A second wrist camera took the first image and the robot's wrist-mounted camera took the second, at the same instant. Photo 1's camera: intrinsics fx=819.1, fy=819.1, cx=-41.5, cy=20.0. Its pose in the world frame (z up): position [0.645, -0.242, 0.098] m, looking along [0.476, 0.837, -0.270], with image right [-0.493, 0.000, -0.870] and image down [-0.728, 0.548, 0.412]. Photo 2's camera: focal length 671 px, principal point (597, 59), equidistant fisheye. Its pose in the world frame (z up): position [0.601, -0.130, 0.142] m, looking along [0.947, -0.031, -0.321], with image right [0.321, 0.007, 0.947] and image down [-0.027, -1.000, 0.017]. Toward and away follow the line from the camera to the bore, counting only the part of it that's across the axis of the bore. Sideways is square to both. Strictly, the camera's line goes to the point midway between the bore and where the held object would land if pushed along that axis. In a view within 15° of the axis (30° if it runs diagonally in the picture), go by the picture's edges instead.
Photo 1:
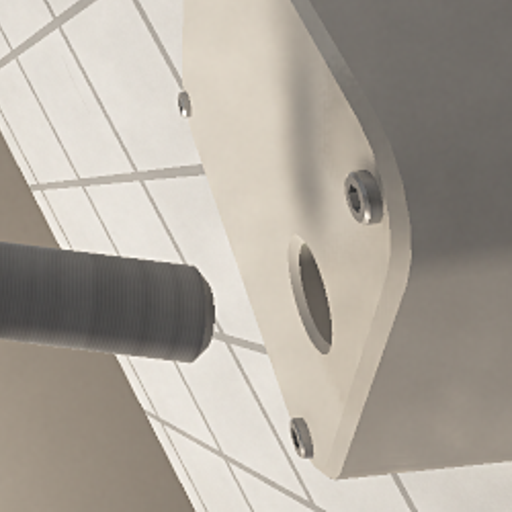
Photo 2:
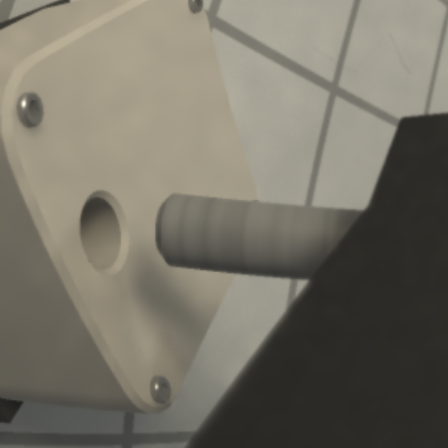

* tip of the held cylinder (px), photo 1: (203, 314)
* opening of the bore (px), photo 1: (308, 293)
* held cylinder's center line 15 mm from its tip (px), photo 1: (60, 297)
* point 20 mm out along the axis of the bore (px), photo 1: (114, 317)
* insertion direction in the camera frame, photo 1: [0.99, -0.15, -0.07]
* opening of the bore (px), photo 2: (105, 232)
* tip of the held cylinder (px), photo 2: (163, 228)
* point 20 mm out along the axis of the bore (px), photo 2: (223, 224)
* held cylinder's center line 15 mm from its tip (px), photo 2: (270, 239)
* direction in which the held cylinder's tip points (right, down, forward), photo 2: [-0.96, -0.08, -0.29]
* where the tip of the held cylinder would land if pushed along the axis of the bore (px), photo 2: (101, 232)
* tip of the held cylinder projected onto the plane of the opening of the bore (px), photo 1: (310, 301)
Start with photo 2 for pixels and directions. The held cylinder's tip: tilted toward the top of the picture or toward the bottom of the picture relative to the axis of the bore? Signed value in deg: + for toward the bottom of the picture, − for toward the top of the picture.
-10
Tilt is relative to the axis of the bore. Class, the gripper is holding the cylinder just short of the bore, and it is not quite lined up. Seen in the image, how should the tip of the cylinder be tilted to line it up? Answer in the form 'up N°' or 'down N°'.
down 10°
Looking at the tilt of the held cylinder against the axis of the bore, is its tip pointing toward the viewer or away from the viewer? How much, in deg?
13° toward
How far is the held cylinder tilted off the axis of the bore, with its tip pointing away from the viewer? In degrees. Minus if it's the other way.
-13
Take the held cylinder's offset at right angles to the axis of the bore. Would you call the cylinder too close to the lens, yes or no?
Yes
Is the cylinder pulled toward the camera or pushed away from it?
pulled
